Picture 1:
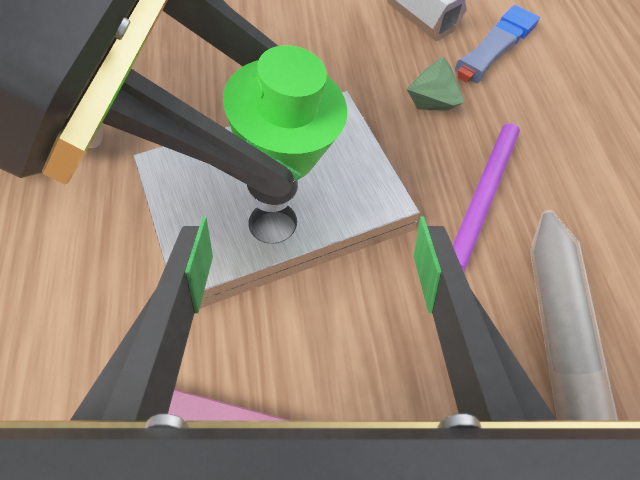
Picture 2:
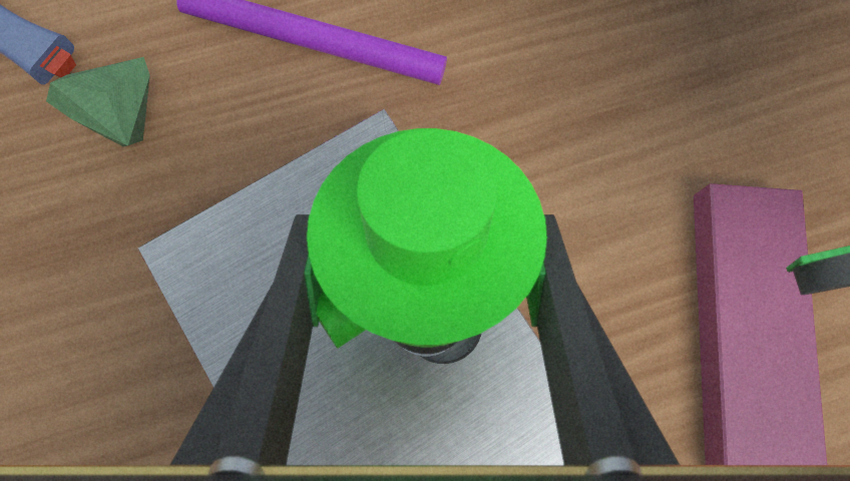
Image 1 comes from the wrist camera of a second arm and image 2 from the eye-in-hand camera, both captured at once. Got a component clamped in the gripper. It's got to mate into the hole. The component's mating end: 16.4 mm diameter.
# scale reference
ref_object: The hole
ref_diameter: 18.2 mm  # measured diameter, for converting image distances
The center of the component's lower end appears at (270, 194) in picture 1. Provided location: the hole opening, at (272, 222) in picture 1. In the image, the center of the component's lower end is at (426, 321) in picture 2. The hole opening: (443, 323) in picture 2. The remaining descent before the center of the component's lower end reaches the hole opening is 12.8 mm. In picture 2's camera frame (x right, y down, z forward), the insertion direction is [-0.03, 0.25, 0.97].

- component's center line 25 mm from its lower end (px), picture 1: (277, 153)
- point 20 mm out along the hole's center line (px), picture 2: (448, 312)
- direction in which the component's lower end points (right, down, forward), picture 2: [0.00, 0.41, 0.91]
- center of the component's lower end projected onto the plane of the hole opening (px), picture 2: (424, 327)
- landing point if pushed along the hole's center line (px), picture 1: (272, 212)

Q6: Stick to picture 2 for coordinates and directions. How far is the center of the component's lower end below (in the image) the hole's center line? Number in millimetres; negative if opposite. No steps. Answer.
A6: 1

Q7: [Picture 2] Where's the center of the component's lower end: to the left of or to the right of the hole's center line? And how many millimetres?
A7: 5 mm left

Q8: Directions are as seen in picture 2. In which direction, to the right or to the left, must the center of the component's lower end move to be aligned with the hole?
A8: right

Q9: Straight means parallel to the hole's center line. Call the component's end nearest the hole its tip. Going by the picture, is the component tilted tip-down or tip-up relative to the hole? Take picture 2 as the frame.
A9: tip-down

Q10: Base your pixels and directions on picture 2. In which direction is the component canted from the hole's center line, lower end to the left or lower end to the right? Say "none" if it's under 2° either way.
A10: none
